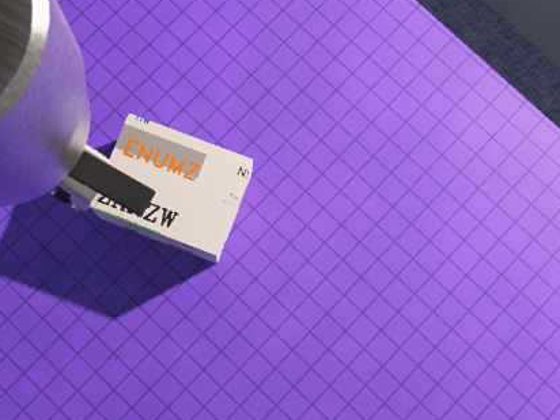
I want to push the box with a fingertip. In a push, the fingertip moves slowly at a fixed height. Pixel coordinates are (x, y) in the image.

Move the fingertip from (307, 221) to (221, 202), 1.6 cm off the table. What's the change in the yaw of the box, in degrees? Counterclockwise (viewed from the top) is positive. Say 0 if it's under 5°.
0
